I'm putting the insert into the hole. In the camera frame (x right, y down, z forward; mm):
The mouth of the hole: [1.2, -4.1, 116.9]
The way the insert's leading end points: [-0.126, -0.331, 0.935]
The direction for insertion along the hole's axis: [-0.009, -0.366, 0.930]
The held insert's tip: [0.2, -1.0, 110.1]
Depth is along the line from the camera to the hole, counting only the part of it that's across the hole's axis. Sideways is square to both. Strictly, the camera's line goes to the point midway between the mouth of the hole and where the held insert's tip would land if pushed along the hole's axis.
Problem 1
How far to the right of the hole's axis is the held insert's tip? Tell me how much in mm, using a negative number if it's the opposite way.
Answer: -1

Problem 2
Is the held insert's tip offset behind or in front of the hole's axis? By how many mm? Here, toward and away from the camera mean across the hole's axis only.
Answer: 0 mm

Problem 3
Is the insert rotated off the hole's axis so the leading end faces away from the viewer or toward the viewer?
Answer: Away

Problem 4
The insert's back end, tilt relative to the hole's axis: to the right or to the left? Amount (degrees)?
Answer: Right, 7°
